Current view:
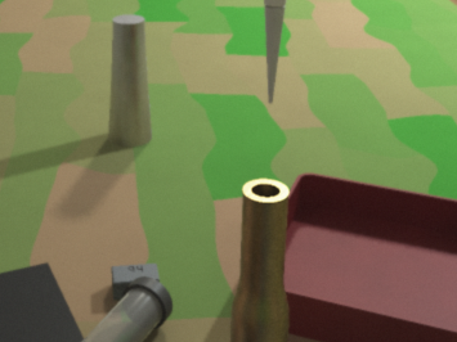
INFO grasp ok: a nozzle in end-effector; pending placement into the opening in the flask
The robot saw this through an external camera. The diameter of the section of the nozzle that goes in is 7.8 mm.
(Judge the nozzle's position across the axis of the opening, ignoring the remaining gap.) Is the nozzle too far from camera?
Yes
